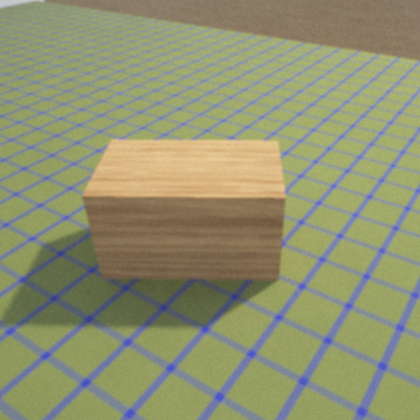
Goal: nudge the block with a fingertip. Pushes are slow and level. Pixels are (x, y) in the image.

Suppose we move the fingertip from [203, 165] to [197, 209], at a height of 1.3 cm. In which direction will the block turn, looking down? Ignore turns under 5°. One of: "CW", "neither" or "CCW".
neither
